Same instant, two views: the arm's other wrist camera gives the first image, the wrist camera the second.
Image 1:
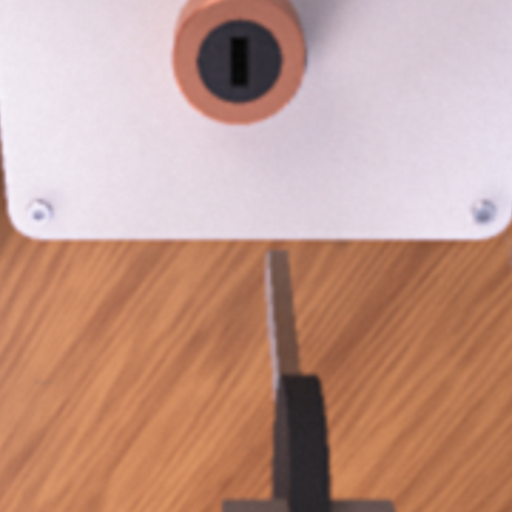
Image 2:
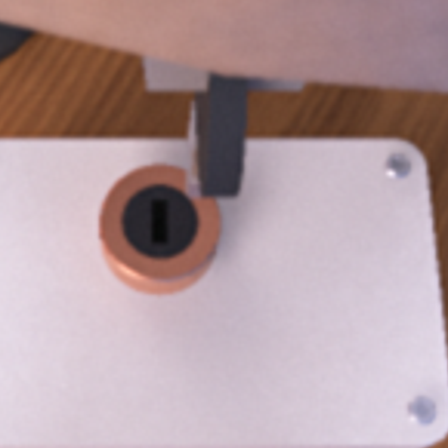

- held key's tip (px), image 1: [275, 263]
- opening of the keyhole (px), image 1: [239, 62]
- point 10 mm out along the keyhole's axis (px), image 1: [241, 84]
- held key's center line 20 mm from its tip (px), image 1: [284, 358]
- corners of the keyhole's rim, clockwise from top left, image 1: [230, 36], [249, 36], [248, 87], [229, 87]
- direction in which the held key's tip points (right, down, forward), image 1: [0.00, -0.61, 0.79]
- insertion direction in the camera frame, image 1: [0.00, -0.56, 0.83]
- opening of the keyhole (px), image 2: [160, 221]
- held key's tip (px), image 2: [195, 178]
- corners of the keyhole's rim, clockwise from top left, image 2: [151, 199], [168, 199], [168, 244], [151, 244]
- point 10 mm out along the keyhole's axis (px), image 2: [161, 204]
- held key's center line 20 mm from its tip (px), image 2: [203, 136]
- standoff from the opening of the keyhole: 50 mm
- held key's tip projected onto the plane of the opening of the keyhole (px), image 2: [179, 270]
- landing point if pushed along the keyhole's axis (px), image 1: [258, 114]
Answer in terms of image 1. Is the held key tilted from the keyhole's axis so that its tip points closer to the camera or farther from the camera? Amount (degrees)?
4° closer
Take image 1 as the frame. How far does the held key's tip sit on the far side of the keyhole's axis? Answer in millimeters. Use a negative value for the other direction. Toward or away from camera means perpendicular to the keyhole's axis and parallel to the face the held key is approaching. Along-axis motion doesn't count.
9
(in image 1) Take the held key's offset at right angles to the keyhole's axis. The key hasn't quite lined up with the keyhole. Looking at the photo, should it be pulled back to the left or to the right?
It should be pulled back to the left.
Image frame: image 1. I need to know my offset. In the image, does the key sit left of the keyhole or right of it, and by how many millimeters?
Right of it, 2 mm
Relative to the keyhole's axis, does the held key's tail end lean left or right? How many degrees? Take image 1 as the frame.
1° left
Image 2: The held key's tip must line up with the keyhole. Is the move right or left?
left
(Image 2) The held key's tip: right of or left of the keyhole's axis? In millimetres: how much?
4 mm right
